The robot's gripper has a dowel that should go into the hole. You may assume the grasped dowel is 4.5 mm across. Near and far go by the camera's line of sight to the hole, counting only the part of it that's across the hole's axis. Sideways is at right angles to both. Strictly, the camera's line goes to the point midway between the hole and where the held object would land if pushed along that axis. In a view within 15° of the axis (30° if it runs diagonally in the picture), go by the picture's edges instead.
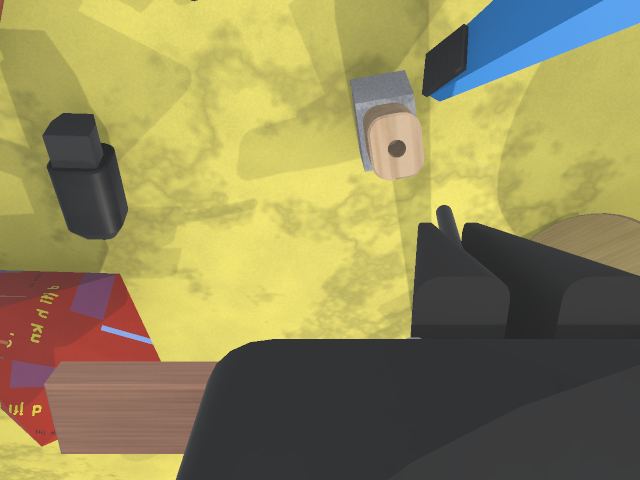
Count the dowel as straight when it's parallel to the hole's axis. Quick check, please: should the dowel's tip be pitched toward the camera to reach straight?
Yes

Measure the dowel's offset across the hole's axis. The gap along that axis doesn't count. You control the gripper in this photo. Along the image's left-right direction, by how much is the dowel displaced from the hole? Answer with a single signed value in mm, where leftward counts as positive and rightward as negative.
-2.1 mm

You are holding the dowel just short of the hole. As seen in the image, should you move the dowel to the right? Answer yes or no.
No

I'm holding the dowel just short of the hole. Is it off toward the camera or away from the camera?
It's off away from the camera.

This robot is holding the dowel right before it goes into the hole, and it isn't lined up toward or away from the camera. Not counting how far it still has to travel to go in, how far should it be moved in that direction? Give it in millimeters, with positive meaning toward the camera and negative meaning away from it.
+20.9 mm

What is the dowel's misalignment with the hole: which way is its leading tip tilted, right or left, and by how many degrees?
Right, 5 degrees
